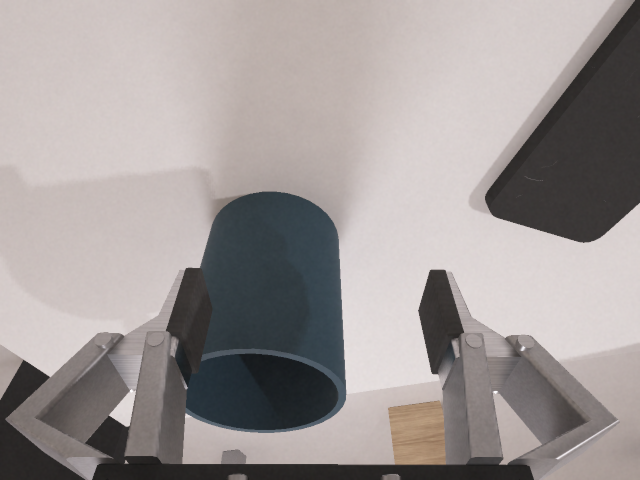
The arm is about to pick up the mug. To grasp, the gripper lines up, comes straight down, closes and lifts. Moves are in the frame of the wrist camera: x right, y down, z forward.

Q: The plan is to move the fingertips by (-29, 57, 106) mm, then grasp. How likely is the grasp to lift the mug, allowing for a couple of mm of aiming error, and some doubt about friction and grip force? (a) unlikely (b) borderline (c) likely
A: c

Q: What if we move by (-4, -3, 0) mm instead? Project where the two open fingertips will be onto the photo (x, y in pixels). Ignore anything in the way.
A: (197, 281) and (412, 283)

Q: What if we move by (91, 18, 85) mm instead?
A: (408, 303) and (545, 304)

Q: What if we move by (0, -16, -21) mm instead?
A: (189, 246) and (439, 248)
